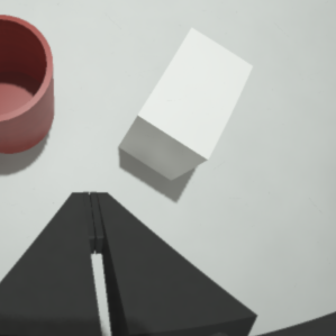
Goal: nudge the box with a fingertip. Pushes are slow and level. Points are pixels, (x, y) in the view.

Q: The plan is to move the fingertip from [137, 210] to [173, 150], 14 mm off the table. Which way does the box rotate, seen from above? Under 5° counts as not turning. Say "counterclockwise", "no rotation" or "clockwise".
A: counterclockwise

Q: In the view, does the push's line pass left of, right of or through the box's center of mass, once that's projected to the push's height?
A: Right of it
